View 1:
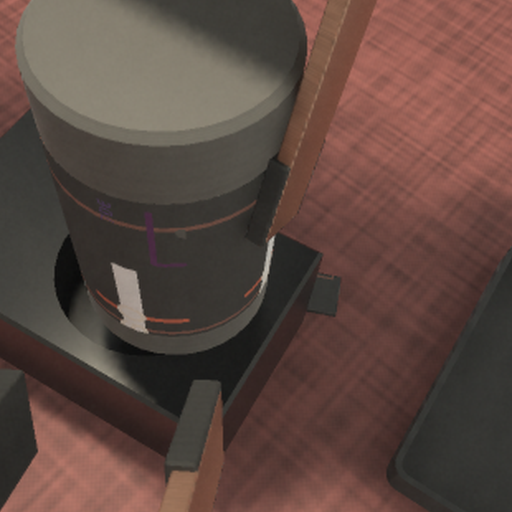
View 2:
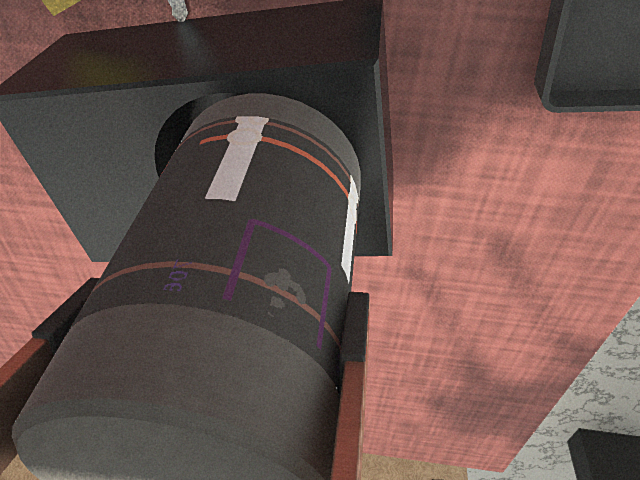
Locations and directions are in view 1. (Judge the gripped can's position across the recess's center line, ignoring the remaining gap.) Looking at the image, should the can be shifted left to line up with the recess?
Yes

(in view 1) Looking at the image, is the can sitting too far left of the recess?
No

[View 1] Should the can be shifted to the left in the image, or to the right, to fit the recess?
It should be shifted to the left.

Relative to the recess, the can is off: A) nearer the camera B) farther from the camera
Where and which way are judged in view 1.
A
